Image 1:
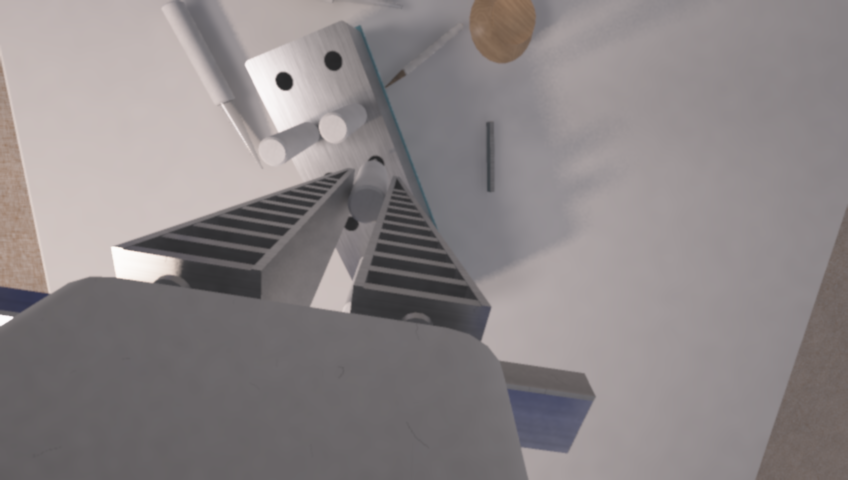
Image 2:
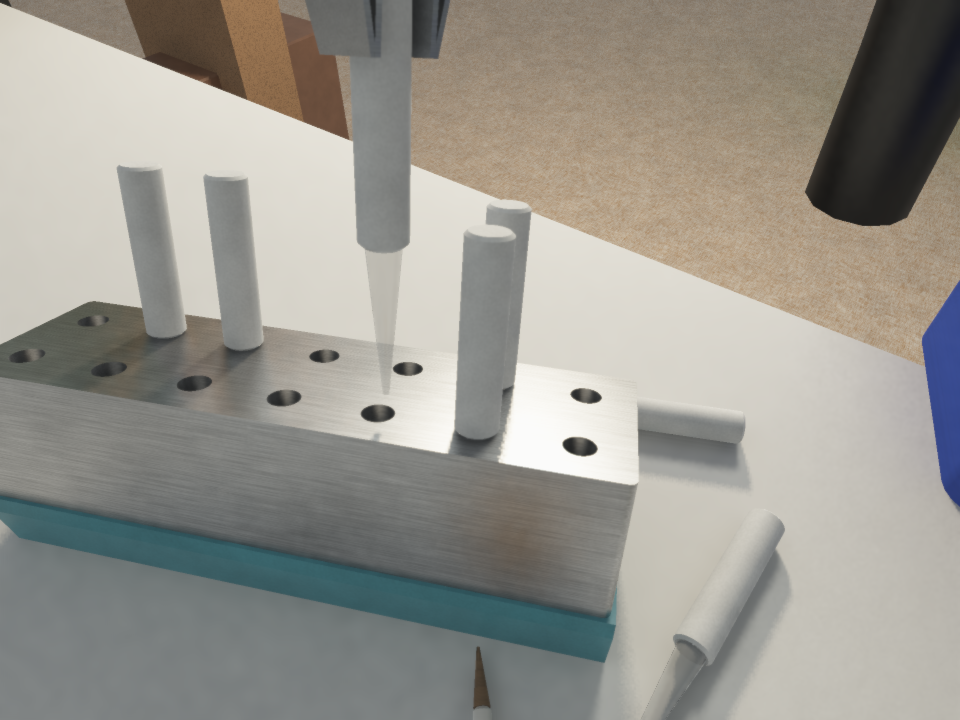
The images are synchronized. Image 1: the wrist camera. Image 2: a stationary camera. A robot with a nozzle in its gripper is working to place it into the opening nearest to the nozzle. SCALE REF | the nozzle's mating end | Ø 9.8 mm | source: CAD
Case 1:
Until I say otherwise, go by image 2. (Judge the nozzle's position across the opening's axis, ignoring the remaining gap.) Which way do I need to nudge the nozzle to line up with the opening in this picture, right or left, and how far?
Left, 2.4 mm

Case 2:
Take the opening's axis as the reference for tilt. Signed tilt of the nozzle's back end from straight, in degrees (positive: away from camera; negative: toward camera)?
-7°

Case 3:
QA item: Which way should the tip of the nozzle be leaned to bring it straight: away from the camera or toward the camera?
The tip should be leaned 7° toward the camera.

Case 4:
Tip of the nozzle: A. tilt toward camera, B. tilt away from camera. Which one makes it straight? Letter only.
A

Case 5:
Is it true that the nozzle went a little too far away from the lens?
No

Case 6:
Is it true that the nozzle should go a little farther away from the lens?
Yes
